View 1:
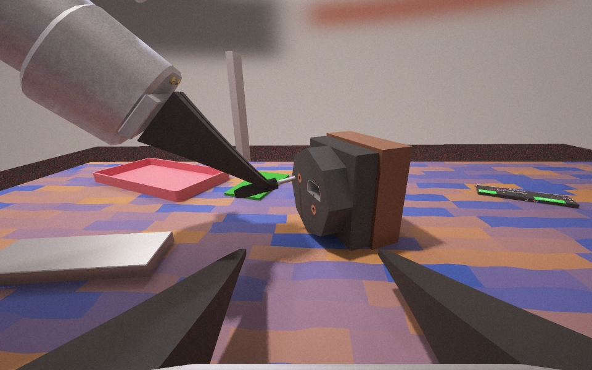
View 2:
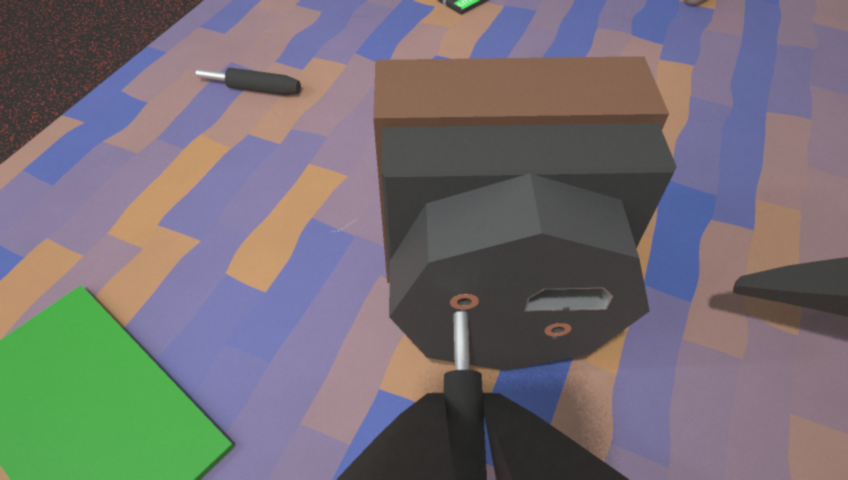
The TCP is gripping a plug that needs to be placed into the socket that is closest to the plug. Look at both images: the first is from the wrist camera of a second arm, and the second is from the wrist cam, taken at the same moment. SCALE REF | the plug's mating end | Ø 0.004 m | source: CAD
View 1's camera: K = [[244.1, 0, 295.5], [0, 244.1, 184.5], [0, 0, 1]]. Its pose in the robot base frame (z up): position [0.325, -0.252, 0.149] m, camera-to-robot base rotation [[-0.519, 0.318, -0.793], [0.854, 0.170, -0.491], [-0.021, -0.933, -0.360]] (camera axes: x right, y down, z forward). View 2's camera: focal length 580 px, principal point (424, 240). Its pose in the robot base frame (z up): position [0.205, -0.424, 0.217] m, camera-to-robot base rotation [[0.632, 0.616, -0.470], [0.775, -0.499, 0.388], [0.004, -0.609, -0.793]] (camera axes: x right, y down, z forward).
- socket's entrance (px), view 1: (299, 178)
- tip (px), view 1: (295, 178)
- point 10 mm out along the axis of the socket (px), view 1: (289, 179)
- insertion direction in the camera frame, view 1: [0.93, -0.15, 0.33]
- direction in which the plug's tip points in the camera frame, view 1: [0.93, -0.26, 0.25]
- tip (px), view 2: (460, 312)
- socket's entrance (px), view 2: (464, 301)
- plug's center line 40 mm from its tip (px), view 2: (465, 462)
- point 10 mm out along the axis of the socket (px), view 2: (466, 332)
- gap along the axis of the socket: 0.36 cm
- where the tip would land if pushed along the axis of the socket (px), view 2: (459, 301)
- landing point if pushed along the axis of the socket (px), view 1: (299, 177)

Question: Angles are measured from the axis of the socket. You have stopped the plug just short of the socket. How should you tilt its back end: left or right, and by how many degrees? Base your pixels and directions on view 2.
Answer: Right, 2°

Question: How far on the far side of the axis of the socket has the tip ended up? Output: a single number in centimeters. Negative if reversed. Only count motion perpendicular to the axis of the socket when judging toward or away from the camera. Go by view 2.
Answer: -0.02

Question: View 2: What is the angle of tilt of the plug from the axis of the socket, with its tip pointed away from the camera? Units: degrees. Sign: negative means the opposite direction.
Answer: -7

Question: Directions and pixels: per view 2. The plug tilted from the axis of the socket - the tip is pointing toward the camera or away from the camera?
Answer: toward

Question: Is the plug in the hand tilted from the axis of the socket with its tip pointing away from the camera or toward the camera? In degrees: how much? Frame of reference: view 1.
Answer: toward, 4°

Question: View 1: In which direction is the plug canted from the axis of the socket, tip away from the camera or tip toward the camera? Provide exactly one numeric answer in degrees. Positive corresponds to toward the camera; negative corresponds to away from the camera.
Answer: 4
